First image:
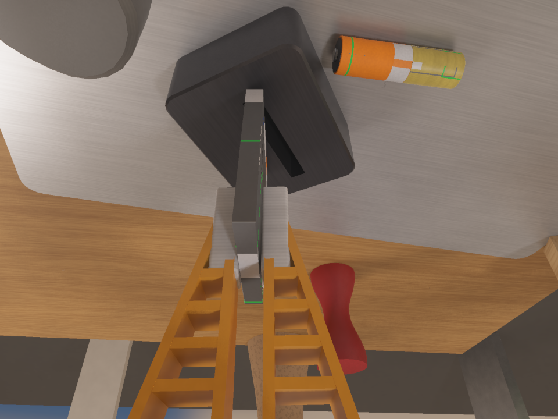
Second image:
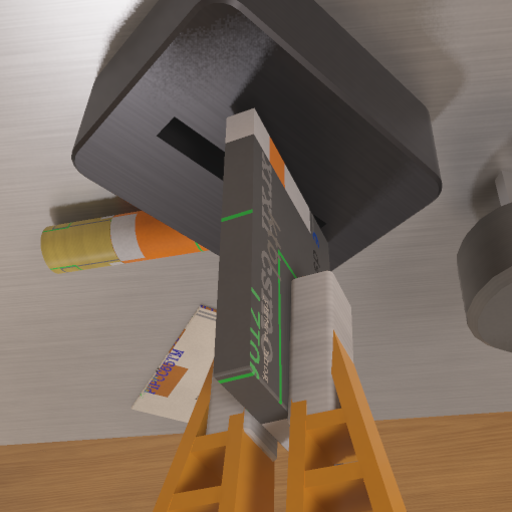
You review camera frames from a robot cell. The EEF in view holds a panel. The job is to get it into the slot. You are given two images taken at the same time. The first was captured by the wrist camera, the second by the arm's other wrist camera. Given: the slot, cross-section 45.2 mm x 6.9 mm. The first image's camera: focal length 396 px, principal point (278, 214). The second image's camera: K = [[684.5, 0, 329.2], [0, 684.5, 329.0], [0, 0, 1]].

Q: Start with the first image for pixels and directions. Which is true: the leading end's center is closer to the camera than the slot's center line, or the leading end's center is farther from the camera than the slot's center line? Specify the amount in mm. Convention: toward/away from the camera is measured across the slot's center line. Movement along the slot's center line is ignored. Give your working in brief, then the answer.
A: The first image: leading end at (257, 137), slot at (276, 141)
The second image: leading end at (282, 186), slot at (247, 182)
Let g be the gap along the axis, d the offset away from the first image's camera, and s the offset to the right in the first image
s ≈ -7.7 mm
In the first image it looks -1.5 mm out along the axis: 0.66 g + 0.75 d + 0.03 s = -1.5
In the second image it looks 0.0 mm out along the axis: 0.66 g - 0.67 d + 0.33 s = 0.0
Solving: g = 1.1 mm, d = -2.7 mm
Answer: closer, 2.7 mm

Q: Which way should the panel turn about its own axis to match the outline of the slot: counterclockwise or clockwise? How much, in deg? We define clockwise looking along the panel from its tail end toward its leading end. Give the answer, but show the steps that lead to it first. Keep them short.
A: Across its leading end, its midline runs from (250, 137) to (265, 137)
Matched to the slot, that would run from (251, 140) to (264, 135)
So it's rolled about 25° clockwise
Answer: counterclockwise, 25°

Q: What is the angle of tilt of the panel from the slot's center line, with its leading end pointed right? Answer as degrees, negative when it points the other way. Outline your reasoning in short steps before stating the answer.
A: Leading end at (257, 137)
50 mm back along its center line: (251, 235)
If it were straight, that would be at (254, 239)
The difference has a component of 2.8 px left
At about 3.06 px/mm, that's 2.8 / 3.06 = 0.9 mm
Its tail end leans asin(0.9 / 50) = 1° that way, so its leading end points right
Answer: 1

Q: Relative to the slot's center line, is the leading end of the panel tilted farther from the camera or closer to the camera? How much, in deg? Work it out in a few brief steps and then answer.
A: Leading end at (257, 137)
50 mm back along its center line: (251, 235)
If it were straight, that would be at (254, 239)
The difference has a component of 3.7 px closer to the camera
At about 1.75 px/mm, that's 3.7 / 1.75 = 2.1 mm
Its tail end leans asin(2.1 / 50) = 2° that way, so its leading end points farther from the camera
Answer: farther, 2°

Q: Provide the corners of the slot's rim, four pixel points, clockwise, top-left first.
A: (242, 103), (258, 96), (305, 173), (291, 177)

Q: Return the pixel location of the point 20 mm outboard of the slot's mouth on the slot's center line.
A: (277, 176)

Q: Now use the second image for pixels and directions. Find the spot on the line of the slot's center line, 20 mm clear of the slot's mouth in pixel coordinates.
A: (242, 245)

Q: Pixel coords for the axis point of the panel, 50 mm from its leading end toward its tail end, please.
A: (286, 370)

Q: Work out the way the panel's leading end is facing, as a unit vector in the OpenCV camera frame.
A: [-0.05, -0.82, 0.57]

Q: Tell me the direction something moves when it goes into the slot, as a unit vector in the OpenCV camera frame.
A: [-0.02, -0.80, 0.60]

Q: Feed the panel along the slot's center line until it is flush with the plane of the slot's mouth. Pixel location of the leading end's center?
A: (282, 183)

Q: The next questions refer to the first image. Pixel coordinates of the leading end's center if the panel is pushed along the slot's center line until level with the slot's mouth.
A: (257, 136)

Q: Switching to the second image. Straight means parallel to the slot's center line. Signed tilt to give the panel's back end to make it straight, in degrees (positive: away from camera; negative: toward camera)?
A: -2°

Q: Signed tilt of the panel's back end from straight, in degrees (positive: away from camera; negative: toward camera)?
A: +2°
